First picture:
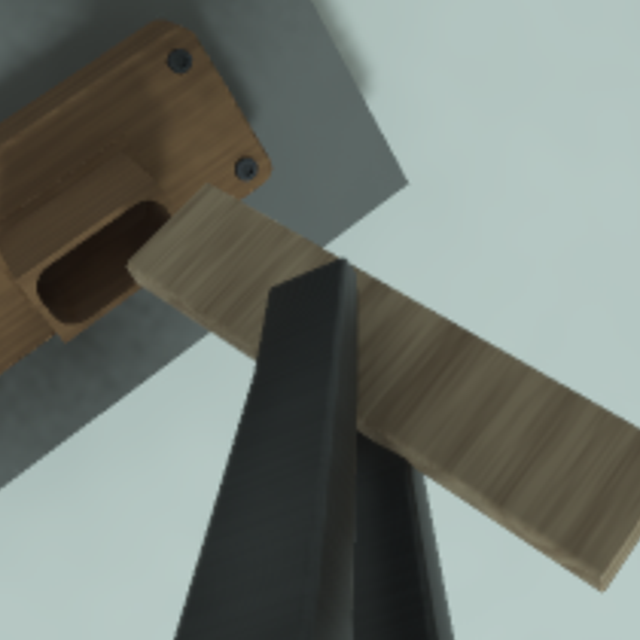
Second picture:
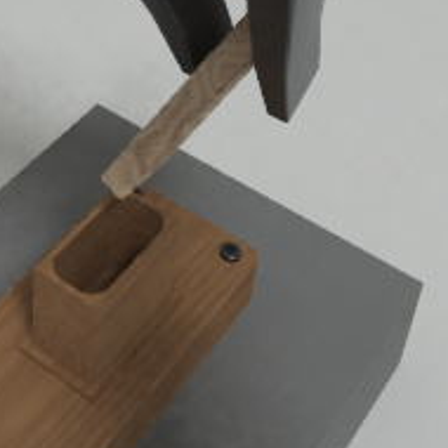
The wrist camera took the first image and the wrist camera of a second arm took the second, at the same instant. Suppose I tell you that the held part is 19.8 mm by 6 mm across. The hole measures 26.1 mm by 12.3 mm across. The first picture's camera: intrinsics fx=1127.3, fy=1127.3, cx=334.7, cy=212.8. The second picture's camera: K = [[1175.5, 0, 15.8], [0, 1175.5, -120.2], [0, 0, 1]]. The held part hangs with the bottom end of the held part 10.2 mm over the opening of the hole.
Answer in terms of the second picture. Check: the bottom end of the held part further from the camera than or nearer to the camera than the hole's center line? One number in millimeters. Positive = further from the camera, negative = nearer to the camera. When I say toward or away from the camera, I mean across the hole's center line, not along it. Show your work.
The second picture: tip at (134,168), hole at (109,243)
The first picture: tip at (172,232), hole at (110,262)
Let g be the gap along the axis, d the offset away from the second picture's camera, and s the offset to the right in the second picture
s ≈ 3.4 mm
In the second picture it looks 14.6 mm out along the axis: 0.66 g + 0.75 d - 0.01 s = 14.6
In the first picture it looks 10.9 mm across the axis (right is positive): 0.89 d + 0.47 s = 10.9
Solving: g = 10.3 mm, d = 10.5 mm
Final answer: +10.5
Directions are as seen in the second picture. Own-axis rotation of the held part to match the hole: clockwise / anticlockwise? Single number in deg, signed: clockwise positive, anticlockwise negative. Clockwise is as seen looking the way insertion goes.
+1
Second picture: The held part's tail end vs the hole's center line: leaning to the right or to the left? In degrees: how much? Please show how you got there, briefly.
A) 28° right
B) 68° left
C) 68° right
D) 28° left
Tip at (134,168)
30 mm back along its center line: (220,73)
If it were straight, that would be at (145,51)
The difference has a component of 76.8 px to the right
At about 5.47 px/mm, that's 76.8 / 5.47 = 14.0 mm
Its tail end leans asin(14.0 / 30) = 28° that way, so its tip points to the left
Final answer: A
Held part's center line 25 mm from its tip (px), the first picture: (283,300)
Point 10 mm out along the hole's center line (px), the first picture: (126,281)
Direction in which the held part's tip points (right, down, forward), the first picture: [-0.75, -0.41, 0.52]
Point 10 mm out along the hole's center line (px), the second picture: (112,206)
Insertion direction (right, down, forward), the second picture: [-0.02, 0.85, 0.52]
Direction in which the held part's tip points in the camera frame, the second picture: [-0.48, 0.71, 0.51]
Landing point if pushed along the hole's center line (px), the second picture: (130,205)
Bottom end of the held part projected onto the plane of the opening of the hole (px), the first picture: (154,215)
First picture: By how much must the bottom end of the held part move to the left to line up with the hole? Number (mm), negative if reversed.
+8.1
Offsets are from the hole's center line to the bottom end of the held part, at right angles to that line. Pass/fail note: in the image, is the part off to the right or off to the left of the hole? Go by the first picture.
Off to the right
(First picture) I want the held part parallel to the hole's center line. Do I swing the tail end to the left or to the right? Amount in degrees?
24° left
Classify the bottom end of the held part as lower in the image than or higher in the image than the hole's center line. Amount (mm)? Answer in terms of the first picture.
7.4 mm higher
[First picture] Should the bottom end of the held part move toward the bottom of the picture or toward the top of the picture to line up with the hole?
Down
